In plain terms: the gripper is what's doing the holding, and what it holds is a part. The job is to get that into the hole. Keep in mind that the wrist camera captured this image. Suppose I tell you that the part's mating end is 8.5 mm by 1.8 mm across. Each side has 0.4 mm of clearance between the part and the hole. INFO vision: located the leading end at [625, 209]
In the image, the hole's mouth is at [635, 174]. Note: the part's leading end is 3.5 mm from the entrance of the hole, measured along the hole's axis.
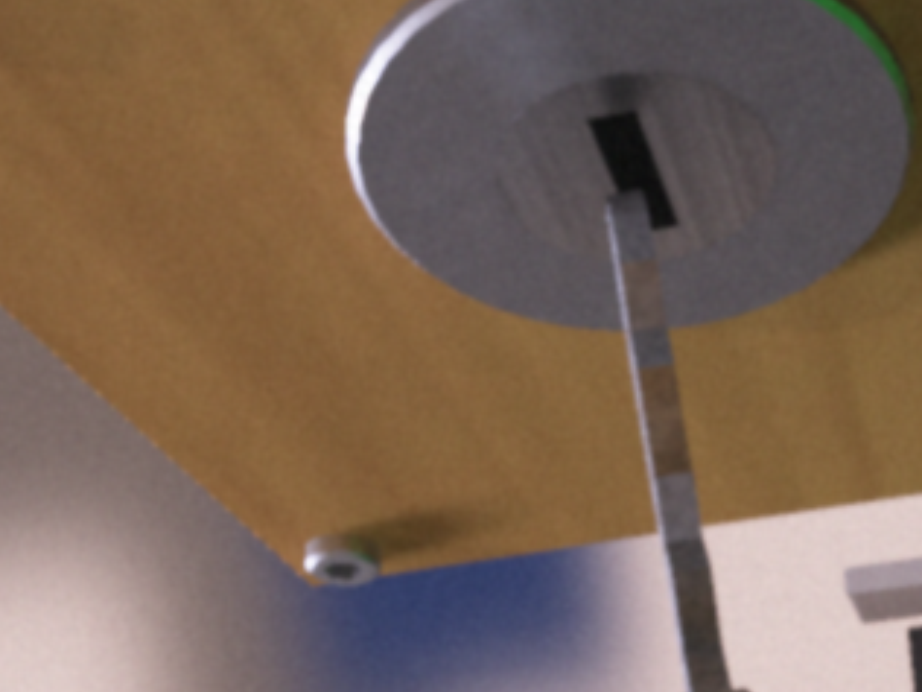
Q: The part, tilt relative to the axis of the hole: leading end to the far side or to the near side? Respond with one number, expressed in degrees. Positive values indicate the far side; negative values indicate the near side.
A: 1
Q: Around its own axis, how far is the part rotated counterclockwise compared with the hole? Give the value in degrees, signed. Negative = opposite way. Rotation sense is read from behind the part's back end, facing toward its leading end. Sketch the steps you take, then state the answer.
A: Across its leading end, its midline runs from [607, 212] to [643, 207]
Matched to the hole, that would run from [608, 214] to [643, 204]
So it's rolled about 11° clockwise
Final answer: -11
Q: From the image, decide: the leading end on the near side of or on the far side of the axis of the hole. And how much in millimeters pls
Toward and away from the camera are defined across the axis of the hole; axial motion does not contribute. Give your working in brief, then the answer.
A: Leading end at [625, 209], hole at [635, 174]
Gap along the axis ≈ 3.5 mm
Pushed straight in, it lands at [622, 150]
Its miss has a component of 24.6 px to the near side
Scale that way ≈ 13.24 px/mm
Offset = 24.6 / 13.24 = 1.9 mm
Final answer: near side, 1.9 mm
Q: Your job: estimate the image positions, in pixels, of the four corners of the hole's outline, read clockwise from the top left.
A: [585, 118], [636, 108], [680, 225], [634, 233]
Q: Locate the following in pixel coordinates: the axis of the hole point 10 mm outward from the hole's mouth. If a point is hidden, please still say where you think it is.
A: [644, 344]
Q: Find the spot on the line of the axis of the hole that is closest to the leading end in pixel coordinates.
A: [638, 232]
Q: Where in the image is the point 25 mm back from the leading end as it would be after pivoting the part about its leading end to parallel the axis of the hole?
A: [649, 677]
